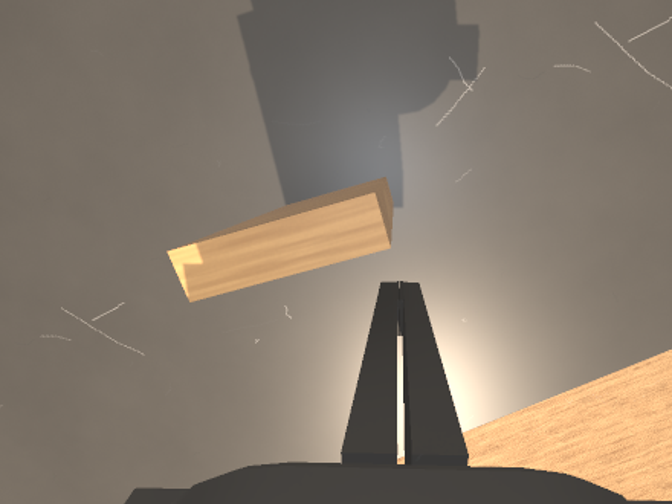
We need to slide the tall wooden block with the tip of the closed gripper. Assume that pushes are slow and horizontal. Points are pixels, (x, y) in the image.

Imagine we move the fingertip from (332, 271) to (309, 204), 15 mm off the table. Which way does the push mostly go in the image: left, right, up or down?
up

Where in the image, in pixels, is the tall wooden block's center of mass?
(319, 219)

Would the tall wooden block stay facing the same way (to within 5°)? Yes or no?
No
